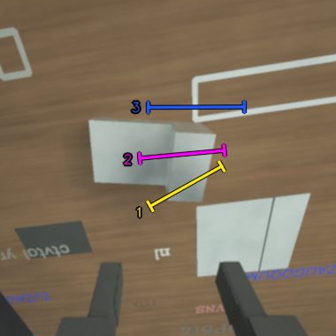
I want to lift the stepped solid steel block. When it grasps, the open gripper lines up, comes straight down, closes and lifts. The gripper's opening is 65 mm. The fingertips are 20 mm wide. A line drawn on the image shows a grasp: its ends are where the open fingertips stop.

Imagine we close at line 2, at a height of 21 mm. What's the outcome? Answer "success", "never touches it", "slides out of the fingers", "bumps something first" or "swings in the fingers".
success
